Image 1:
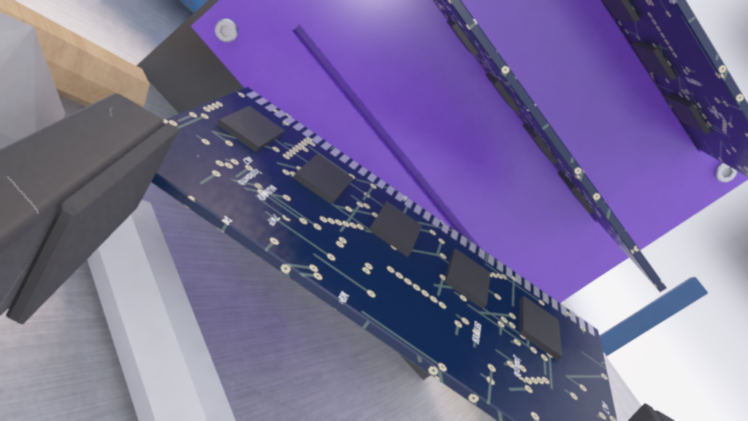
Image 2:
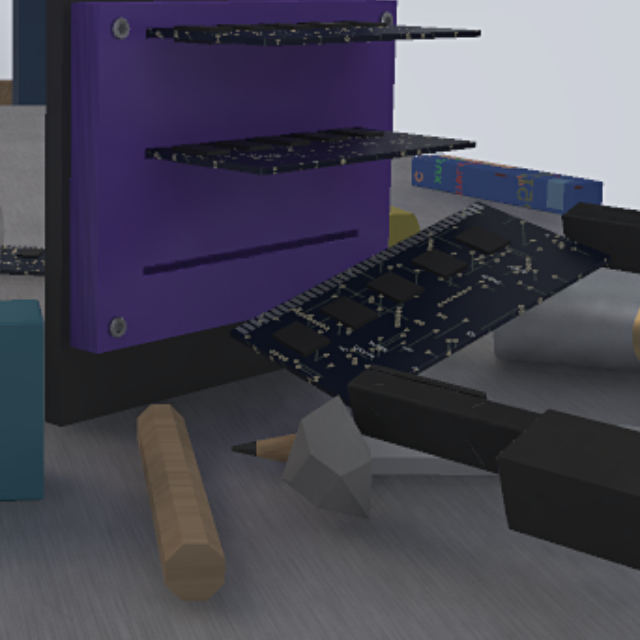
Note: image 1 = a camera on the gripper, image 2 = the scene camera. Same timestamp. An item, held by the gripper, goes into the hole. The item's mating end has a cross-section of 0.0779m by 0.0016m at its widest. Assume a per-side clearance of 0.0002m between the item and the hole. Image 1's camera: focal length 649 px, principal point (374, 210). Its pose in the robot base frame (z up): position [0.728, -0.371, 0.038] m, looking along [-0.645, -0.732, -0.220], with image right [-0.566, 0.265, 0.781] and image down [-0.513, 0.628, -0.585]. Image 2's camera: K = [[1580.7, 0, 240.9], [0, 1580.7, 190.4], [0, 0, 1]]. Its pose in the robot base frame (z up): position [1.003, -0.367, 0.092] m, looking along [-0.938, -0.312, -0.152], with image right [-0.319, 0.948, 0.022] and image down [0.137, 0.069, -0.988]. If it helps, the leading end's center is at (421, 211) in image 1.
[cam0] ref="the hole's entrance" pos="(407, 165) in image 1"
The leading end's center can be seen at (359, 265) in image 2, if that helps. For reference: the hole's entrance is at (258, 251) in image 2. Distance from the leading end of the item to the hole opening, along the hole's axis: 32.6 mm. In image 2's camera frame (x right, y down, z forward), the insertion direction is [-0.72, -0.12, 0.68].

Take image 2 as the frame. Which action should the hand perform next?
Tilt the item's back end 11 deg up in the image and 6 deg farther from the camera, pivoting on its leading end. Twist it 19 deg clockwise, as seen from its back end. Move the item 1.4 mm down in the image. Then slide it straight in.
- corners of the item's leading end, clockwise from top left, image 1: (256, 91), (590, 323), (585, 329), (252, 99)
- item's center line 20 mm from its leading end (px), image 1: (402, 254)
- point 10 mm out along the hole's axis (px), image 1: (409, 178)
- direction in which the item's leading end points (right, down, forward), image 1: [0.21, -0.33, 0.92]
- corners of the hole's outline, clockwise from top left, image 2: (148, 266), (355, 230), (355, 237), (148, 275)
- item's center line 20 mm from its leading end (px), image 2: (417, 293)
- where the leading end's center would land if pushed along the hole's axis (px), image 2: (258, 245)
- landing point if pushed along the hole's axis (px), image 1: (411, 161)

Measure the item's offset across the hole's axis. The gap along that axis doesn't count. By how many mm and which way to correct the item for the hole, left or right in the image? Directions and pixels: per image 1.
1.3 mm left

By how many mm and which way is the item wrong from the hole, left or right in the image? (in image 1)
1.3 mm right
